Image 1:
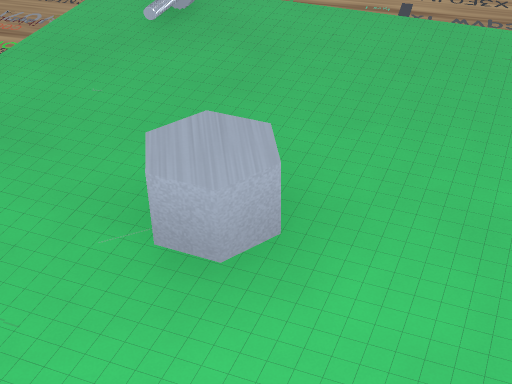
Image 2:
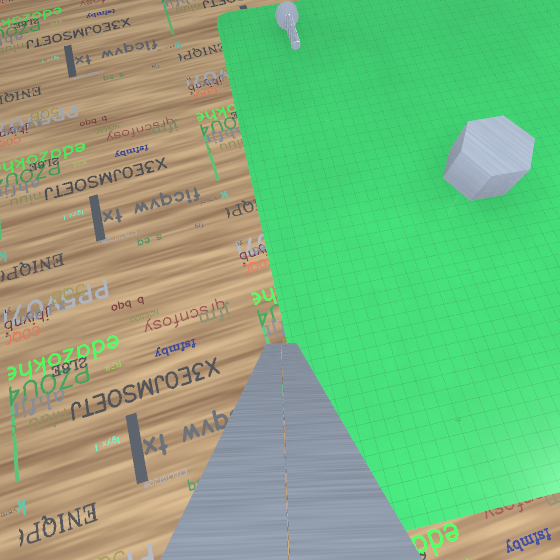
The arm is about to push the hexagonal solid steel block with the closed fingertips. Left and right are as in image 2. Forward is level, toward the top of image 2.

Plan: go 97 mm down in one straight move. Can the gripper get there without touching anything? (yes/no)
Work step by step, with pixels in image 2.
Path of the gripper's tip: (281, 358) to (282, 380)
Height above the table: 108 mm to 11 mm
Nothing is in the way.
Answer: yes
